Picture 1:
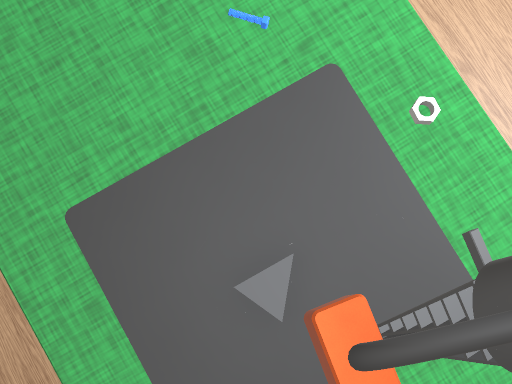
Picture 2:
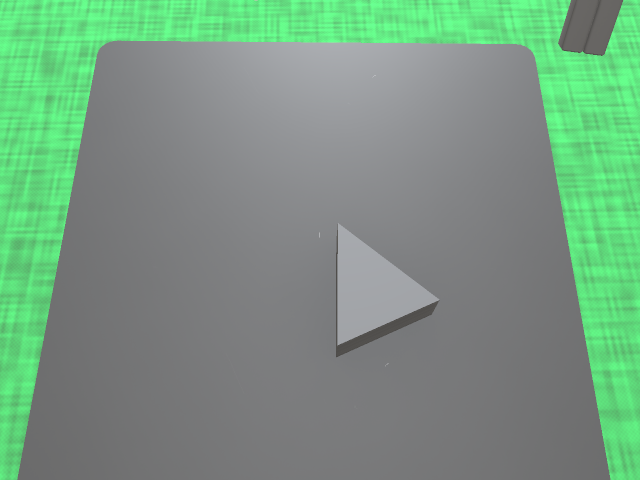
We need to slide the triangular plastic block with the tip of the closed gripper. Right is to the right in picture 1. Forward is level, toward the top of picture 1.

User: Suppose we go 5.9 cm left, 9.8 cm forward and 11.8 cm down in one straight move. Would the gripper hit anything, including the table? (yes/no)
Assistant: no
